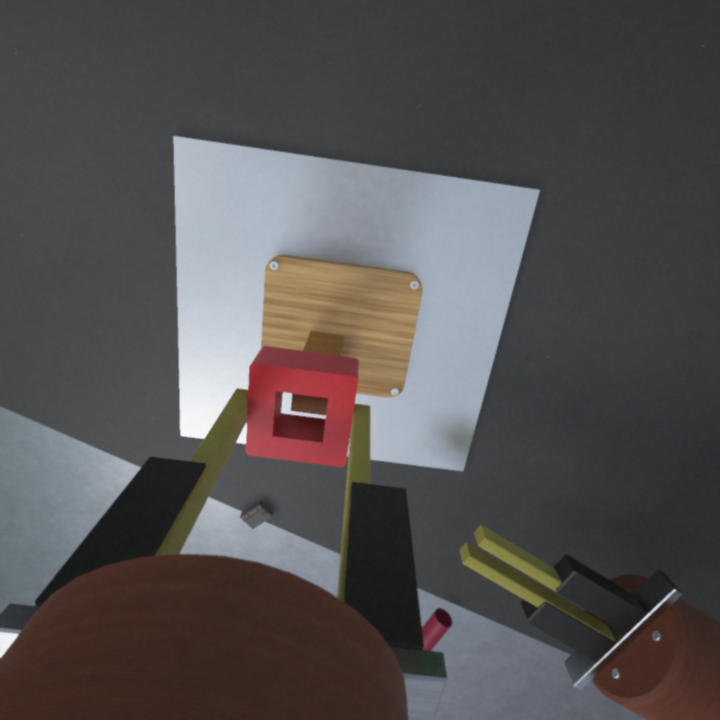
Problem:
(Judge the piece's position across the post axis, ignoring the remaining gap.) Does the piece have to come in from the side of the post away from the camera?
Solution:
No
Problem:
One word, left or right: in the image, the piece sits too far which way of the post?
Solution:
left
